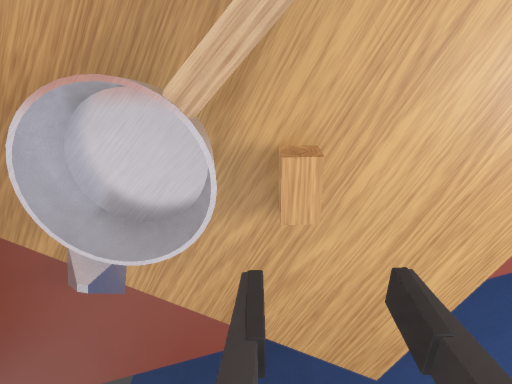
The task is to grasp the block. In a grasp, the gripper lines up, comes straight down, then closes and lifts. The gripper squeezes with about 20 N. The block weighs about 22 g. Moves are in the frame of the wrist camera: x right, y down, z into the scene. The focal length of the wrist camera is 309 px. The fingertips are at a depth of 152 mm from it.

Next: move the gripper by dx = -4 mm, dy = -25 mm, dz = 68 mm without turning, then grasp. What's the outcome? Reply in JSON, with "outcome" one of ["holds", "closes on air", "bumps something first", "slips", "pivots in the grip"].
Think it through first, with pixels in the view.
Open fingertips: [255, 223] and [341, 222]
Their height above the table: 30 mm
Way in: clear.
Between the pads: nothing. They close 4 mm short of it.
Answer: {"outcome": "closes on air"}

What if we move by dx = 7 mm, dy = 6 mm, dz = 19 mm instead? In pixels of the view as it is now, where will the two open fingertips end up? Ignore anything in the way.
[275, 288] and [386, 286]
